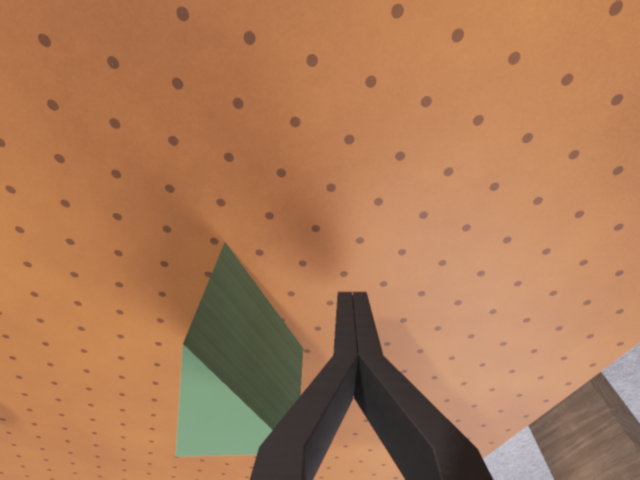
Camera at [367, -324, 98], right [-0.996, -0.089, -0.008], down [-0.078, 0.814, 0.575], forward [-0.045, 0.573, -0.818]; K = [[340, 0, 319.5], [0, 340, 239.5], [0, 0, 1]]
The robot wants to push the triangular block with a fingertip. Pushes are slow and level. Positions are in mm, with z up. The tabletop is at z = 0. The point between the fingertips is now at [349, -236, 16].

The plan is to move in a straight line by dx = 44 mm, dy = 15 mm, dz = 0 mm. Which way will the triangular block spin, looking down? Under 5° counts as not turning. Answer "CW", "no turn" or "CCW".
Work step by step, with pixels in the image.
The push goes from [350, 314] to [226, 335].
In the image, it goes mostly left.
The center of mass is at [236, 365]. Projected to the push's height, it's at [239, 351].
The push's line passes above the center of mass.
Pushing left, above the center of mass, turns it counterclockwise.
Answer: CCW

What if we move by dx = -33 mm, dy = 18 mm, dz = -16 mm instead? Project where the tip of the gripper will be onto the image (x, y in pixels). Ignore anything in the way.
[418, 321]

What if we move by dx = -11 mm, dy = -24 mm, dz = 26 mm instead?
[417, 331]
